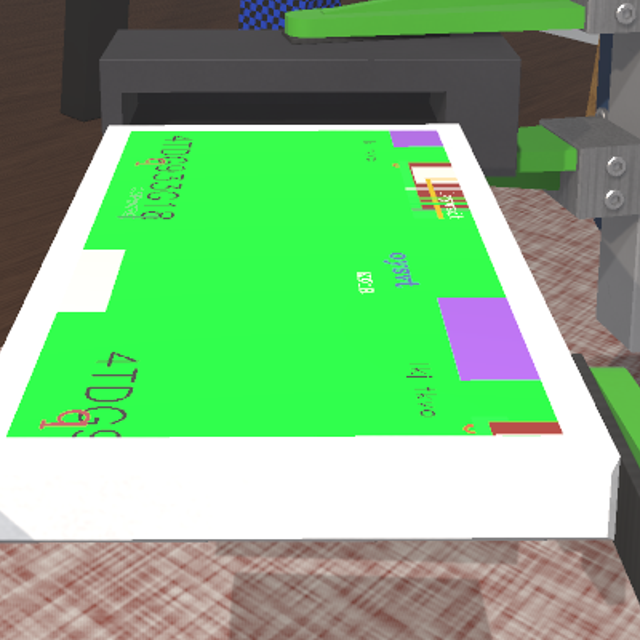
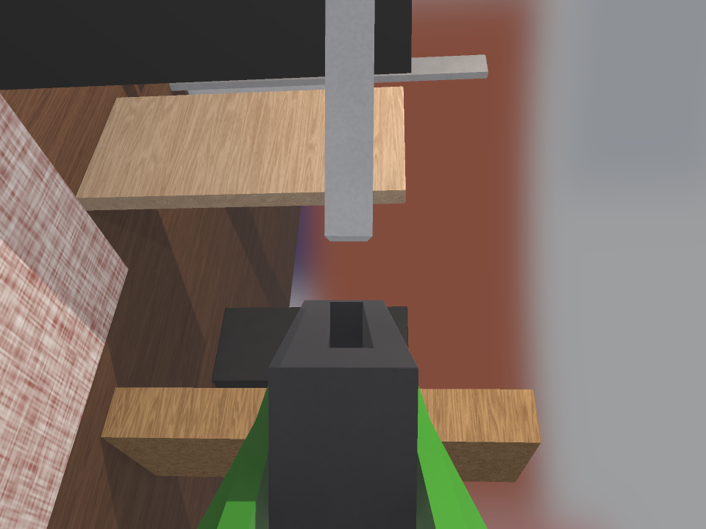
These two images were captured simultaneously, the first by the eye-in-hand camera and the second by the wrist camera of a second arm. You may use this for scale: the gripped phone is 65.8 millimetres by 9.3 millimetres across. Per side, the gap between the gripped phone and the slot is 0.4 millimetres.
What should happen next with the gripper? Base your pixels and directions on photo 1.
It's lined up and straight, so slide it straight in.
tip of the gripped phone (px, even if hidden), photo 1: (284, 146)
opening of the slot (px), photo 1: (284, 115)
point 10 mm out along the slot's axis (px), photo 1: (284, 130)
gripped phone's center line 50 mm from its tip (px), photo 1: (284, 248)
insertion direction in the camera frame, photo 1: [-0.01, -0.24, 0.97]
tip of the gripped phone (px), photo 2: (347, 237)
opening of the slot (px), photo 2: (347, 319)
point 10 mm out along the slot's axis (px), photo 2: (347, 280)
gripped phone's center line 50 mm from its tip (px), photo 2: (348, 34)
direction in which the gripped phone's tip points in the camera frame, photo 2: [-0.01, 1.00, 0.06]
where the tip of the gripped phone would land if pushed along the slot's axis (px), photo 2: (347, 319)
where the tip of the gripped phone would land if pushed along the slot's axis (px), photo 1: (284, 115)

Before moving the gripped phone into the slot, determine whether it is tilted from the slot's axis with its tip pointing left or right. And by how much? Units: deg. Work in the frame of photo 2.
0.0°
